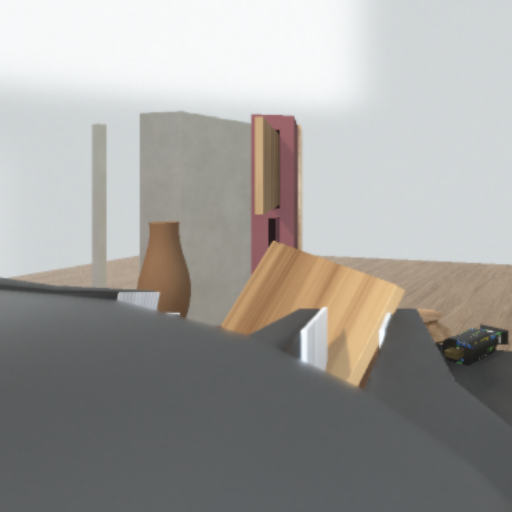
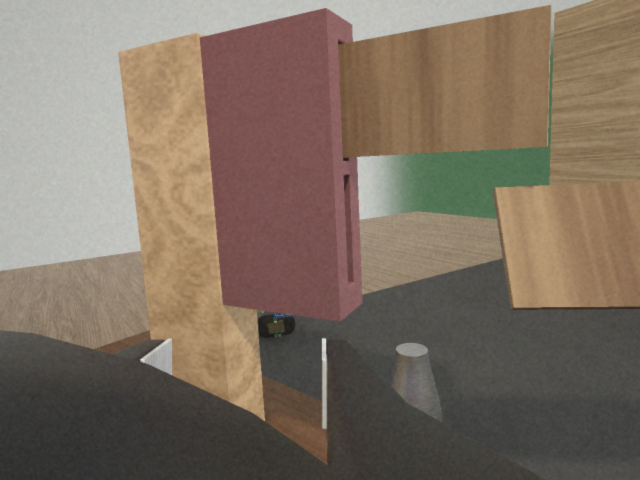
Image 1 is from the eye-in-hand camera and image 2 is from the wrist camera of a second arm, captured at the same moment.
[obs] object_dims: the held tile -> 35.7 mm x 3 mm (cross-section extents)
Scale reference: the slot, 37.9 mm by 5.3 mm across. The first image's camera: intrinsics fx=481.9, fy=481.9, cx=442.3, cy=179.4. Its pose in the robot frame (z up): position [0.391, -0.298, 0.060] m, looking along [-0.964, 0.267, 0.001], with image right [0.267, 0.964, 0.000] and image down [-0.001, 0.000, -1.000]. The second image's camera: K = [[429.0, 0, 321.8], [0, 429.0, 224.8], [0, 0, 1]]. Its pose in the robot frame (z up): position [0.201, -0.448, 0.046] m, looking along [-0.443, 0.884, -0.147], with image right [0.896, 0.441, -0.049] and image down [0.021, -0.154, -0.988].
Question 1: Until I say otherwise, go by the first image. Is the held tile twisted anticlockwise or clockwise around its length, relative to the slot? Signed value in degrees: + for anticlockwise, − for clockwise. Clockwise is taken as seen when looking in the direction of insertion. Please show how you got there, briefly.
Across its tip, its midline runs from [224, 327] to [276, 242]
Matched to the slot, that would run from [251, 329] to [251, 236]
So it's rolled about 32° clockwise
Answer: -32
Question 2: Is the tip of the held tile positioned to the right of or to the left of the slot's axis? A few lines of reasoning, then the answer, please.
Tip at [251, 283], slot at [273, 257]
Gap along the axis ≈ 48.8 mm
Pushed straight in, it lands at [265, 262]
Its miss has a component of 8.7 px to the left
Scale that way ≈ 2.19 px/mm
Offset = 8.7 / 2.19 = 4.0 mm
Answer: Left
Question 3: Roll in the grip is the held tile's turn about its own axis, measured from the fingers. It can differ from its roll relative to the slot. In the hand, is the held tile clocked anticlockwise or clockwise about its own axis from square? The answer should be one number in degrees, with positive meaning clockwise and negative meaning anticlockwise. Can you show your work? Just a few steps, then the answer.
Across its tip, its midline runs from [224, 327] to [276, 242]
Square in the fingers, that would run from [251, 329] to [251, 236]
So it's rolled about 32° clockwise
Answer: 32
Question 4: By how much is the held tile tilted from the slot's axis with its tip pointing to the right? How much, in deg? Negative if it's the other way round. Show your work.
Tip at [251, 283]
50 mm back along its center line: [291, 312]
If it were straight, that would be at [227, 319]
The difference has a component of 63.6 px to the right
At about 3.66 px/mm, that's 63.6 / 3.66 = 17.4 mm
Its back end leans asin(17.4 / 50) = 20° that way, so its tip points to the left
Answer: -20
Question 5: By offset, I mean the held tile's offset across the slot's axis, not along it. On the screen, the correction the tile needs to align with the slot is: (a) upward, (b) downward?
(a) upward
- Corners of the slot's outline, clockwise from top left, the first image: [268, 218], [279, 218], [279, 296], [268, 297]
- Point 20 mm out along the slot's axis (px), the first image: [269, 264]
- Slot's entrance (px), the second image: [349, 230]
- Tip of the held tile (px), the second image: [502, 245]
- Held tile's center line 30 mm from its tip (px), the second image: [616, 243]
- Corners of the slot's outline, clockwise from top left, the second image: [344, 175], [350, 174], [354, 282], [348, 286]
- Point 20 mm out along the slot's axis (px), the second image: [406, 232]
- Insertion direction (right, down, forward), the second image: [-0.89, -0.02, 0.46]
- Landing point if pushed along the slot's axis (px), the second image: [345, 239]
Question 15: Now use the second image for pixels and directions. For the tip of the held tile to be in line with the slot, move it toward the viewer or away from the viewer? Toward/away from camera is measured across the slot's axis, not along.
Away
